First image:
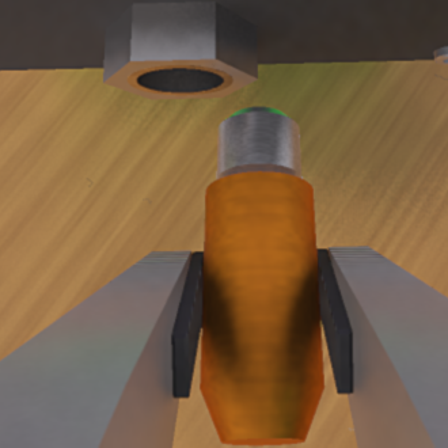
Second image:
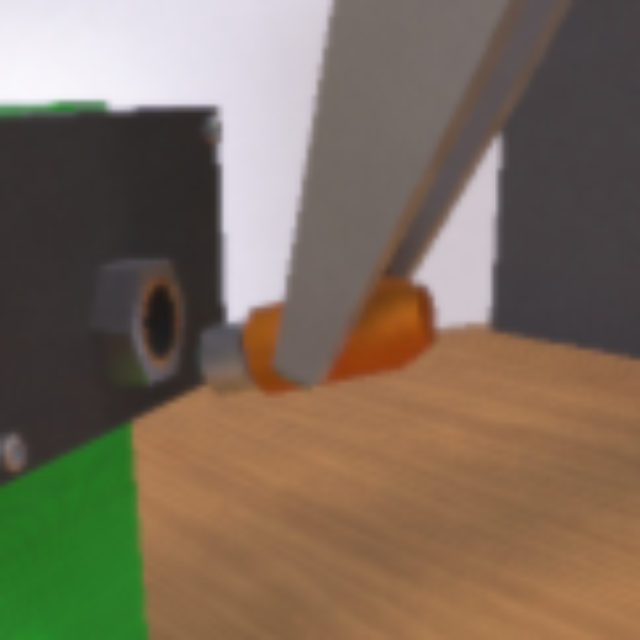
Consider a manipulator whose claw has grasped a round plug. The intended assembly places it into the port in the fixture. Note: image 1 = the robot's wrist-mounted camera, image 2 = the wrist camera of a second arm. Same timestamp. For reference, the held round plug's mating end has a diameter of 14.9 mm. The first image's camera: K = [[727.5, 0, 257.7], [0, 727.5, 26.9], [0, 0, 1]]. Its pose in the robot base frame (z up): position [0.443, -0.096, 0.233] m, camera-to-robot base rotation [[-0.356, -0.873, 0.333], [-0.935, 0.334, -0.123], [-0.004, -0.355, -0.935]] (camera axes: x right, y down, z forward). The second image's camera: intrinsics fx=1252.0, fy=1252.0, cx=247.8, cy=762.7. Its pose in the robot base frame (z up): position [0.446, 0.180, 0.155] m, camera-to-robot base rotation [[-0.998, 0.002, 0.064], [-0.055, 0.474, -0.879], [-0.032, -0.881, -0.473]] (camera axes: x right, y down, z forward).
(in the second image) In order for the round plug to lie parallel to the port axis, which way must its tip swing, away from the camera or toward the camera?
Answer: Toward
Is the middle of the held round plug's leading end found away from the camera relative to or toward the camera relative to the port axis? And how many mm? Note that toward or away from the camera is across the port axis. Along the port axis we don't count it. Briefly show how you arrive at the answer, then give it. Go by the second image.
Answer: The second image: tip at [207, 363], port at [159, 322]
The first image: tip at [258, 119], port at [180, 81]
Let g be the gap along the axis, d the offset away from the second image's camera, and s the offset downward in the second image
s ≈ 8.2 mm
In the second image it looks 10.6 mm out along the axis: 0.9 g + 0.44 d - 0.01 s = 10.6
In the first image it looks 14.3 mm across the axis (right is positive): 1.0 d - 0.08 s = 14.3
Solving: g = 4.6 mm, d = 15.0 mm
Final answer: Away, 15.0 mm
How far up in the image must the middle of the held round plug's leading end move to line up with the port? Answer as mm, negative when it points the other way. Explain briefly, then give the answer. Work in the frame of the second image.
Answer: Tip at [207, 363], port at [159, 322]
Gap along the axis ≈ 4.5 mm
Pushed straight in, it lands at [189, 363]
Its miss has a component of 39.7 px down in the image
Scale that way ≈ 4.84 px/mm
Offset = 39.7 / 4.84 = 8.2 mm
Final answer: +8.2
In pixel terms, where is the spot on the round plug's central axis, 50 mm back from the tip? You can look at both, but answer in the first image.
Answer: [262, 430]
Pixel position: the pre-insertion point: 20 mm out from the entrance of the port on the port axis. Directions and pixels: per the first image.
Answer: [178, 199]
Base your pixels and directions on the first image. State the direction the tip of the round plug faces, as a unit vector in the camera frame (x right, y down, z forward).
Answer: [-0.01, -0.83, 0.56]
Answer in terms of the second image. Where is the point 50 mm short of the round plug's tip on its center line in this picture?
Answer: [420, 317]
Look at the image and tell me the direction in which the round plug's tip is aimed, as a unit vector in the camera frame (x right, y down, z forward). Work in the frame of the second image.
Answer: [-0.89, 0.05, 0.46]
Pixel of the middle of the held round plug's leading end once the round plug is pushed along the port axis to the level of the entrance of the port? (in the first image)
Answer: [257, 95]
